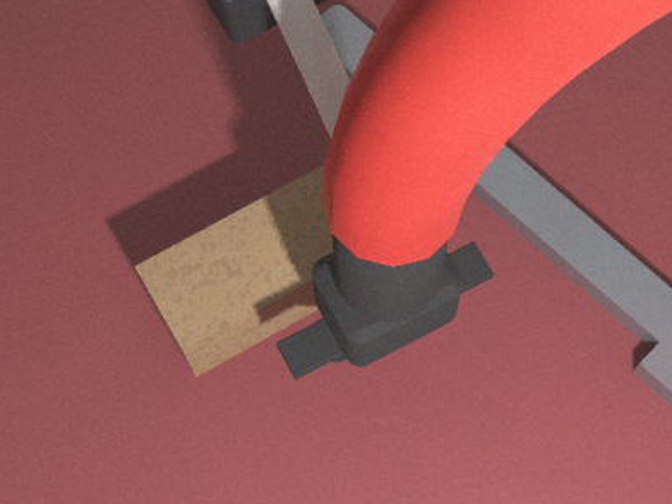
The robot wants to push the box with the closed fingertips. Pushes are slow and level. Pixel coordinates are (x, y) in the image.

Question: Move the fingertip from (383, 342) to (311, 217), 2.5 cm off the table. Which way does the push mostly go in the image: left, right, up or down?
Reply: up

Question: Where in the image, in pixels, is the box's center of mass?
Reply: (258, 273)

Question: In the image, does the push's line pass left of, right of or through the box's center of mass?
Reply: Right of it

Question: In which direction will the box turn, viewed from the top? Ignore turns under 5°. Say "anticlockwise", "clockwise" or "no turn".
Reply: anticlockwise
